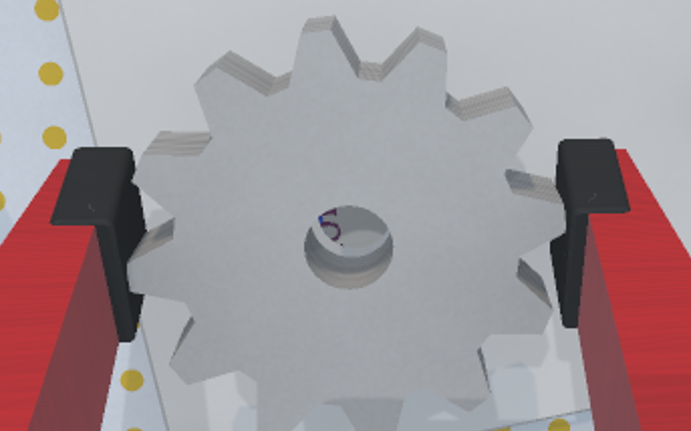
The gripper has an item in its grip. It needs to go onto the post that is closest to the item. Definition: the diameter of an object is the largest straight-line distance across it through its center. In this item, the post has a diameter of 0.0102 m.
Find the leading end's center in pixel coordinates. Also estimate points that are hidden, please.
(351, 218)
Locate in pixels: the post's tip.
(355, 212)
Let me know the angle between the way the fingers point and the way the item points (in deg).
22
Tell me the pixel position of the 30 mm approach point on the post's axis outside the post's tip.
(341, 268)
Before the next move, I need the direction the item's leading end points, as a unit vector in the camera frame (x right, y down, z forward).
[-0.09, -0.25, 0.96]
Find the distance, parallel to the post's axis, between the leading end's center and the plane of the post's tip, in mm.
Hard to tell when looking along the axis: roughly 0 to 5 mm. A side view would help.
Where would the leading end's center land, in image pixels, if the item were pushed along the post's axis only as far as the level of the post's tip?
(352, 214)
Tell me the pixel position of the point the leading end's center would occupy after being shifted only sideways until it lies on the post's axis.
(354, 216)
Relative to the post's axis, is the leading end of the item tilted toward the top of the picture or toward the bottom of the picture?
up
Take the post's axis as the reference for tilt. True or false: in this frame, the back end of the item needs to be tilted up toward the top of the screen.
True
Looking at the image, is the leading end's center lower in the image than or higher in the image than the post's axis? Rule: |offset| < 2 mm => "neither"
neither
